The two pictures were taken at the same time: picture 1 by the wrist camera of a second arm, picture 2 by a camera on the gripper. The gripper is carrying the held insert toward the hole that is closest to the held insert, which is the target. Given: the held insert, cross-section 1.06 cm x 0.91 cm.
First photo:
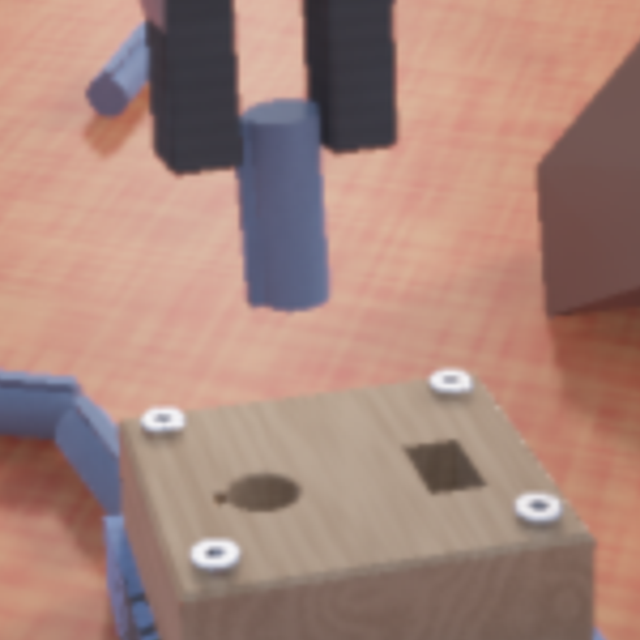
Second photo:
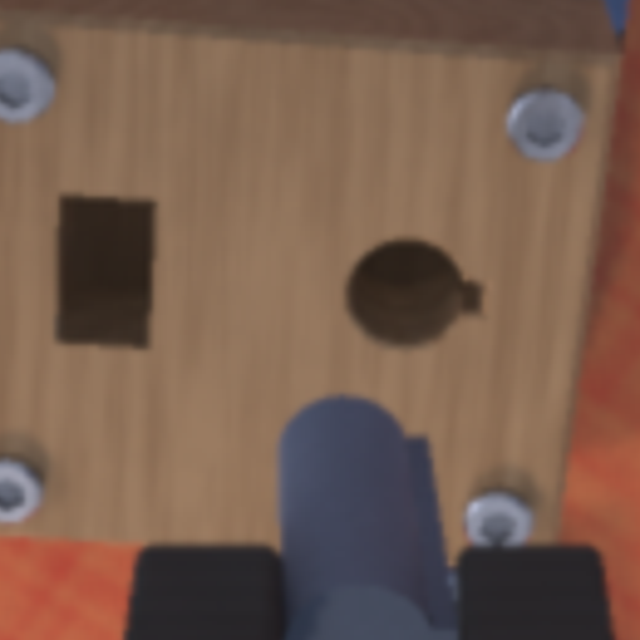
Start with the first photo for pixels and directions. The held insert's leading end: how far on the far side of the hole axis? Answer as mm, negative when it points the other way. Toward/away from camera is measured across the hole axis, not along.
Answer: +2
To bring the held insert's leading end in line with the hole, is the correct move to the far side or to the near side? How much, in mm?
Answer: 2 mm to the near side
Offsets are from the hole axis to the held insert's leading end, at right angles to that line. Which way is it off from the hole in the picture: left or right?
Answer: Right
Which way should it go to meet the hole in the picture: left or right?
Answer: Left
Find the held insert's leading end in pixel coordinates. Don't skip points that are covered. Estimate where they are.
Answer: (294, 296)
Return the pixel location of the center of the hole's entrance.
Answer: (263, 491)
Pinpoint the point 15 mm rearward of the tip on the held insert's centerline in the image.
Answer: (286, 184)
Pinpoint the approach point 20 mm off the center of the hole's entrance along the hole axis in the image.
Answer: (258, 349)
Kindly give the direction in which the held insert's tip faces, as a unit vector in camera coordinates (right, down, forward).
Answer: [0.08, 0.94, 0.33]
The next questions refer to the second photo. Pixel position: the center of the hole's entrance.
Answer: (406, 294)
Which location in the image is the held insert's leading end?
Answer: (342, 452)
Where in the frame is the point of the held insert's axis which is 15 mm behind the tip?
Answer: (351, 565)
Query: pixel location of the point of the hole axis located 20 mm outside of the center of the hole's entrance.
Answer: (412, 409)
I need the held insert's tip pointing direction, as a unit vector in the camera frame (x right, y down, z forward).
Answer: [-0.05, -0.42, 0.91]
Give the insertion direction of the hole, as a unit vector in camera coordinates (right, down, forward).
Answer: [-0.01, -0.41, 0.91]
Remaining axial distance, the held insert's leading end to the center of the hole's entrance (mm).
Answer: 26 mm
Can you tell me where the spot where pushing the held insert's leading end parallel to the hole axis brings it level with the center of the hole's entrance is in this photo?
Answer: (343, 295)
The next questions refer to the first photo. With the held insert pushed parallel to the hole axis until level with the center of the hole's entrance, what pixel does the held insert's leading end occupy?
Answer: (300, 484)
